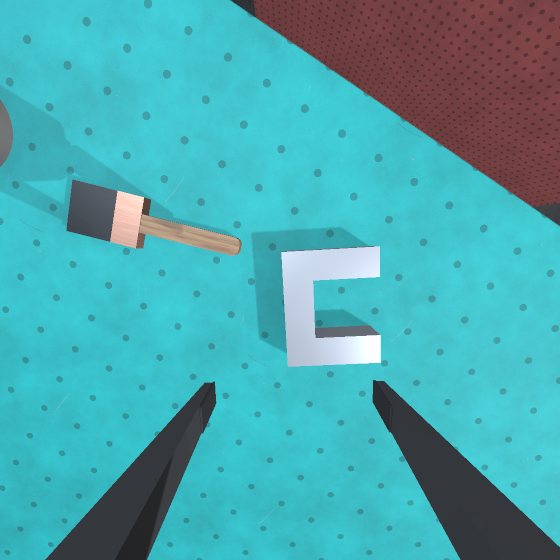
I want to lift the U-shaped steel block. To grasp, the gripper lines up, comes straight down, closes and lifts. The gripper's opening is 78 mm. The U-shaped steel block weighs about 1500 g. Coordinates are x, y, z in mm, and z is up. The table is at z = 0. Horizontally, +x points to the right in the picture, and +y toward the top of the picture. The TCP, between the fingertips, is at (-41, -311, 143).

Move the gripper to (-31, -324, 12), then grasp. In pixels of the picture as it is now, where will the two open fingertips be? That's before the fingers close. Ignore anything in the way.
(261, 328) and (337, 327)

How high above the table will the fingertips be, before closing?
12 mm

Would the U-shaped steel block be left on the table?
Yes.

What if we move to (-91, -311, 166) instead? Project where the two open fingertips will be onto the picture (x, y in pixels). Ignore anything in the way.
(82, 422) and (268, 421)

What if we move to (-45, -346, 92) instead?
(232, 394) and (340, 393)

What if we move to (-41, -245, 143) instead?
(210, 260) and (380, 256)

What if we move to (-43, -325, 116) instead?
(225, 387) and (352, 385)
